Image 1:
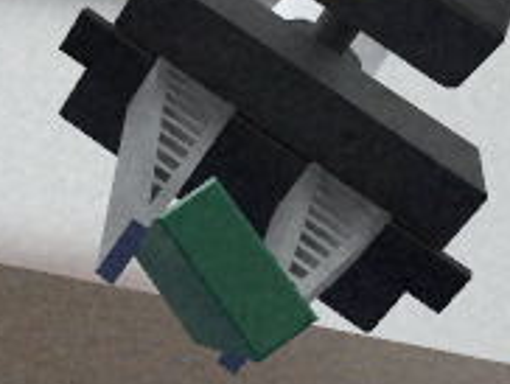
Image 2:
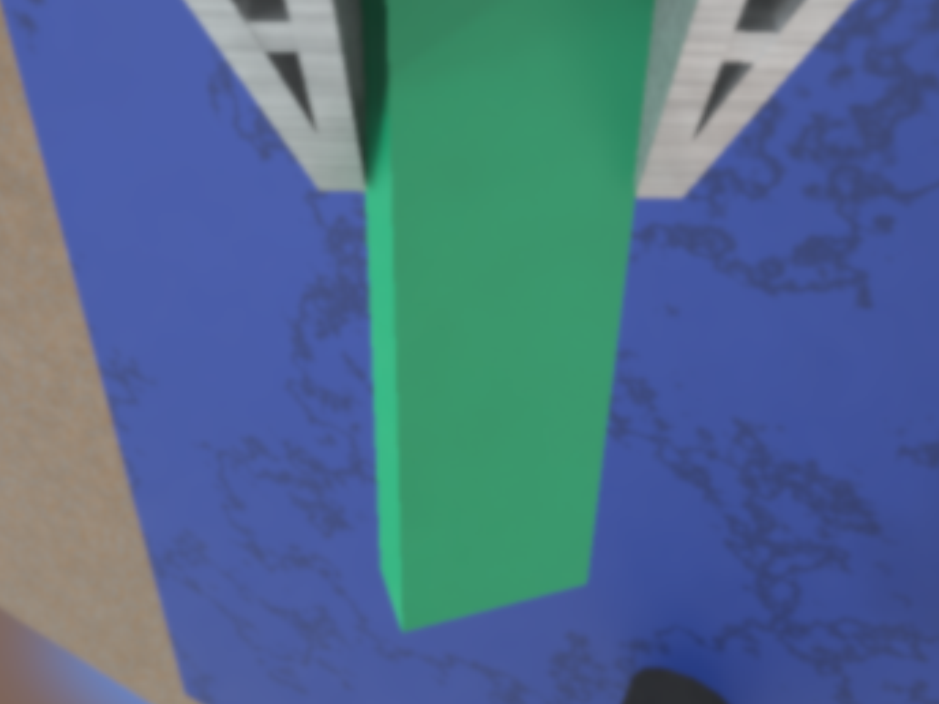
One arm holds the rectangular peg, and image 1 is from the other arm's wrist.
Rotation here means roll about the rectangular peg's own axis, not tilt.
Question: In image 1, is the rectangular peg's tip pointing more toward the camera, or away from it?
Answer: toward
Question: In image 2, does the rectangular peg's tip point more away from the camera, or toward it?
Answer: away
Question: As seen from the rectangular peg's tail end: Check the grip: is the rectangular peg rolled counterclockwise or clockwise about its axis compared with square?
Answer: counterclockwise
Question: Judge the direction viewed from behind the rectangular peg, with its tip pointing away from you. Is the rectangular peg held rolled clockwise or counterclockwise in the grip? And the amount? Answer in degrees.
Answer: counterclockwise, 19°
